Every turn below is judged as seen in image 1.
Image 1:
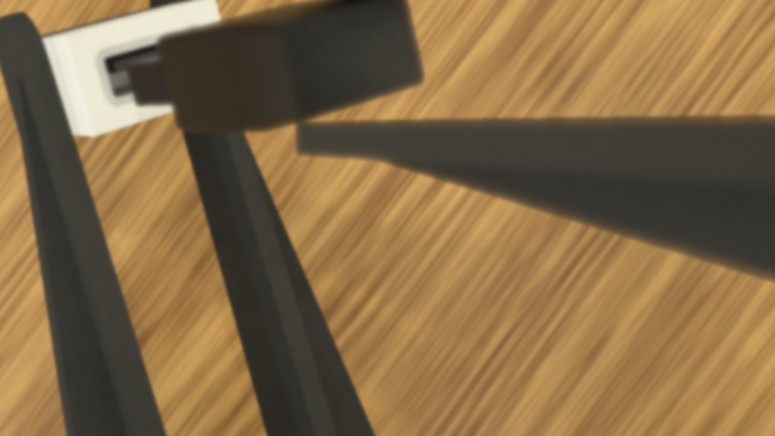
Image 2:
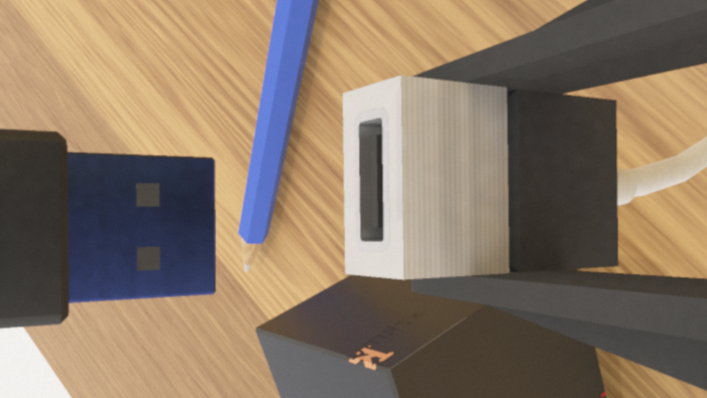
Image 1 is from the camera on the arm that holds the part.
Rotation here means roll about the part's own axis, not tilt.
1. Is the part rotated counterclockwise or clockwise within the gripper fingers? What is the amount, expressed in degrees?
Counterclockwise, 14°
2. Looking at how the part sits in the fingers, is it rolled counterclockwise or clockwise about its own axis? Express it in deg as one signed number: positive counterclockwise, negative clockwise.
14
